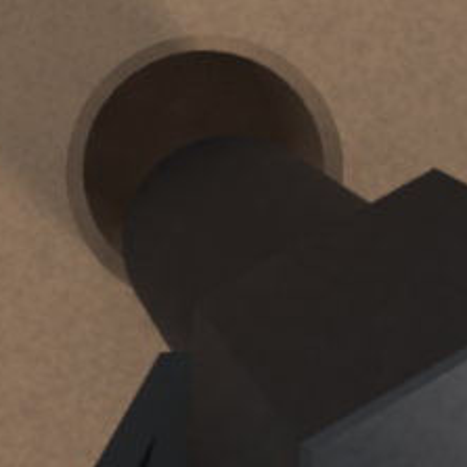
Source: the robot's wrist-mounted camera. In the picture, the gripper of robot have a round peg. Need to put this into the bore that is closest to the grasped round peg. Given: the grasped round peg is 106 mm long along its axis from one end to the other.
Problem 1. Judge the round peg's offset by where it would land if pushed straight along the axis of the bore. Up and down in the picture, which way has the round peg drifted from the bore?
Down
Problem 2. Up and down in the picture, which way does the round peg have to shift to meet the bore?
Up
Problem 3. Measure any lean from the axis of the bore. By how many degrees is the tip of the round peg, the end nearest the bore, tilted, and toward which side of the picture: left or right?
3.9° to the left
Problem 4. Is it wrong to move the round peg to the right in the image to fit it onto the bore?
Yes
